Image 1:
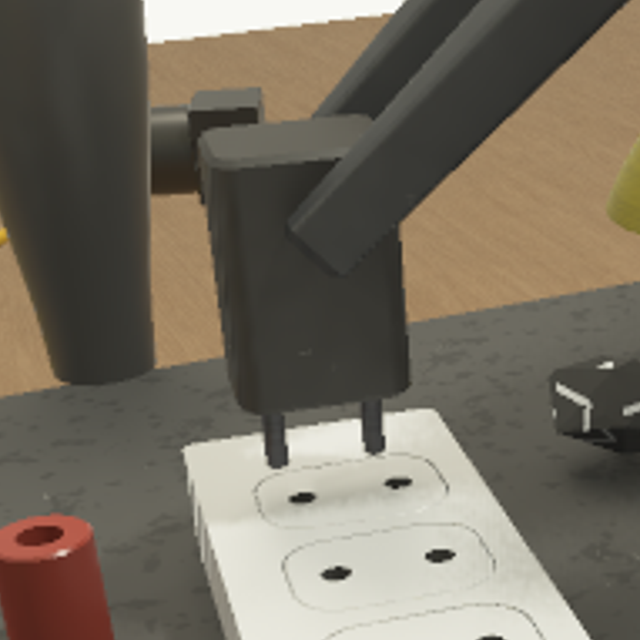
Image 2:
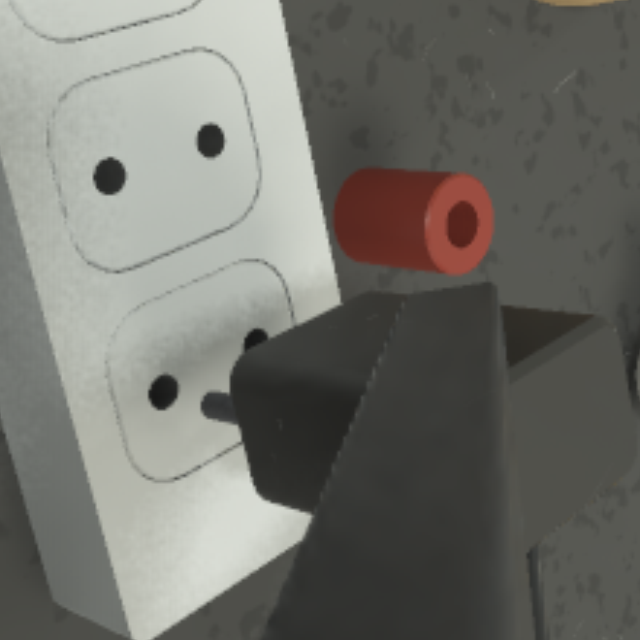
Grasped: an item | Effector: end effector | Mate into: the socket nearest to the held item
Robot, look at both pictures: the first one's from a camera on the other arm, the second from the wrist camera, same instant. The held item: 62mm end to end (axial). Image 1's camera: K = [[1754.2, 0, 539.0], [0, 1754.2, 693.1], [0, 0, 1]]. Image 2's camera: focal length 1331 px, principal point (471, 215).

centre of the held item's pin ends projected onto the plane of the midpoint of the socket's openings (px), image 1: (330, 488)
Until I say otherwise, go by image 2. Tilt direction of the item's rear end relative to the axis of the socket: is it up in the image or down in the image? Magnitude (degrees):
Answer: up, 1.4 degrees
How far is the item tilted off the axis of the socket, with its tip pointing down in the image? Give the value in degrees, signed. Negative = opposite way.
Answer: 1.4
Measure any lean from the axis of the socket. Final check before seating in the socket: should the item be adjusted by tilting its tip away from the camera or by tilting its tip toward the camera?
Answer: It should be adjusted by tilting its tip 1.8° toward the camera.
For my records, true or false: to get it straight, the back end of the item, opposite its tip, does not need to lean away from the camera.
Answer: False
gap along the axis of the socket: 6.3 mm
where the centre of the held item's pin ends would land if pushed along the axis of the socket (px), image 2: (232, 374)
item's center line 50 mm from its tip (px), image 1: (300, 203)
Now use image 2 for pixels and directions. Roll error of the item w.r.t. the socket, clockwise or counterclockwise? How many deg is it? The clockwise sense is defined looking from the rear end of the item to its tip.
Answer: clockwise, 0.5 degrees
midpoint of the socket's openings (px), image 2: (211, 367)
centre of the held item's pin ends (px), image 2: (257, 380)
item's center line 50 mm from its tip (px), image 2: (491, 425)
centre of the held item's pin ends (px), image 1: (326, 458)
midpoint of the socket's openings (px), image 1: (350, 490)
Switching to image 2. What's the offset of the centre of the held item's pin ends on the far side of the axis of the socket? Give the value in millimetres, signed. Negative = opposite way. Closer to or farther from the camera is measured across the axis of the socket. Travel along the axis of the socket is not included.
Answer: 4.5
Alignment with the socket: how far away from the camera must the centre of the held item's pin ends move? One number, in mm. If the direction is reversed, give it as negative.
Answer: -4.5
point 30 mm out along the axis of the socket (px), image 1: (334, 343)
